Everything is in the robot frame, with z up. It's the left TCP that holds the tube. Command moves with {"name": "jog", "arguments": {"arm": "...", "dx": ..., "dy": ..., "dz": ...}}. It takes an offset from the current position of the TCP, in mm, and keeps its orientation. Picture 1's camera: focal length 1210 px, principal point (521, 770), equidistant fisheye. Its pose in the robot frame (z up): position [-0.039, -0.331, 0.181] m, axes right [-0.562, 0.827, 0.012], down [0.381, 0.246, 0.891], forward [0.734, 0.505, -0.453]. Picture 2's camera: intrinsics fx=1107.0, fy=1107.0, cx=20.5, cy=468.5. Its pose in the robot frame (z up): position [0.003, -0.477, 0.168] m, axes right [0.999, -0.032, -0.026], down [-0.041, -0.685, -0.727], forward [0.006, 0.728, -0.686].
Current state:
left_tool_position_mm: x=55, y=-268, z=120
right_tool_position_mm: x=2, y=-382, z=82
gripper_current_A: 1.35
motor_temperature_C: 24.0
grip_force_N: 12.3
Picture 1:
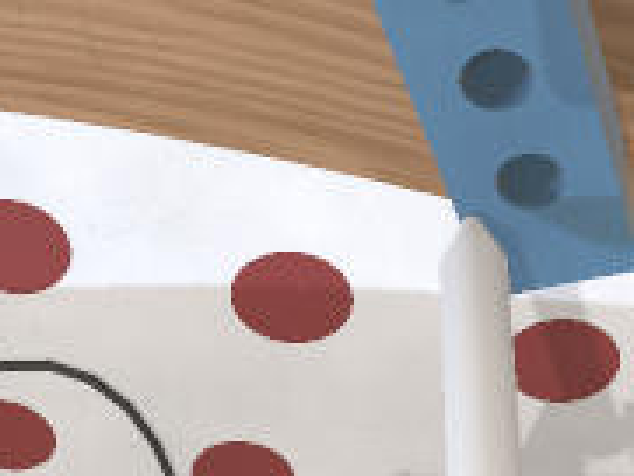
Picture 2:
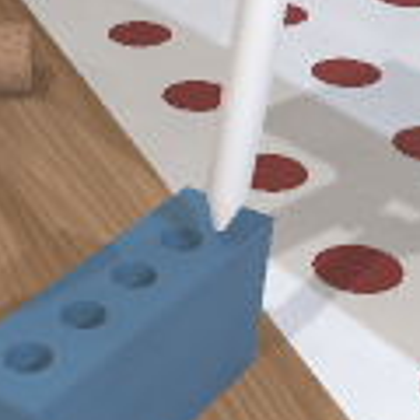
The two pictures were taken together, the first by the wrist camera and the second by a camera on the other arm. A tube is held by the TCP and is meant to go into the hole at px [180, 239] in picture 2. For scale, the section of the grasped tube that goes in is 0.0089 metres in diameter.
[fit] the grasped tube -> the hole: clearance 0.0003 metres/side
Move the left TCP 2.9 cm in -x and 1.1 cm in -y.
{"name": "jog", "arguments": {"arm": "left", "dx": -29, "dy": -11, "dz": 0}}
